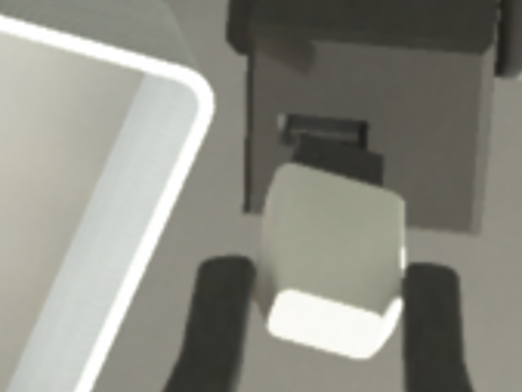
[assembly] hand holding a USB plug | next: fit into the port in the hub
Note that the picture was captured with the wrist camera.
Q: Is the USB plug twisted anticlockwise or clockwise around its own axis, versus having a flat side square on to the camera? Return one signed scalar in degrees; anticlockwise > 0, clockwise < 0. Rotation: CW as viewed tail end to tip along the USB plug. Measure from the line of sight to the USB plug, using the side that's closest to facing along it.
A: -14

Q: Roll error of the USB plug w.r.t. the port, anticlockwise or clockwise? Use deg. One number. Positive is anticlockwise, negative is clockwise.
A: -16

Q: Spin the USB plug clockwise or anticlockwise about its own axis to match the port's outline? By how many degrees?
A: 16 degrees anticlockwise

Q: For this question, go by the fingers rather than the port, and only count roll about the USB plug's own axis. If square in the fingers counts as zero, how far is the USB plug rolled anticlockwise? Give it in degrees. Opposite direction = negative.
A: -16

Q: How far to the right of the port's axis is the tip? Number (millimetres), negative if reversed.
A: 2.8

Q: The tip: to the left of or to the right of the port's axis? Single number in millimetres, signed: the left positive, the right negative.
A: -2.8

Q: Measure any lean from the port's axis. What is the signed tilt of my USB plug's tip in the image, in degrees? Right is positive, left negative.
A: -6°
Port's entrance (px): (323, 133)
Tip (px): (337, 156)
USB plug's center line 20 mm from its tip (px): (332, 237)
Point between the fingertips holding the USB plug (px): (329, 275)
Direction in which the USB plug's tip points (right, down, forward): [-0.02, -0.31, 0.95]

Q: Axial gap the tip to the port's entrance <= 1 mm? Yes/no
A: No
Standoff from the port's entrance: 6.0 mm
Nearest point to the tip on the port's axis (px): (317, 153)
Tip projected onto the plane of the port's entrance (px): (343, 136)
